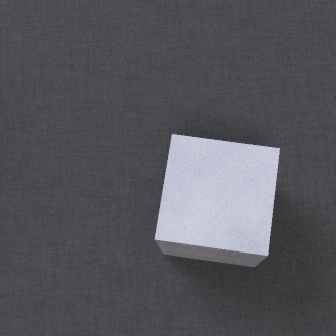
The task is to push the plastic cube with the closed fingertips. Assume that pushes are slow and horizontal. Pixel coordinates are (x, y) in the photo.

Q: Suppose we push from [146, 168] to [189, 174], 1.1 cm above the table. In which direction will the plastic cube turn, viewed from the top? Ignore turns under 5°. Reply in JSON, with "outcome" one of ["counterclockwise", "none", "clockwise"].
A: {"outcome": "clockwise"}
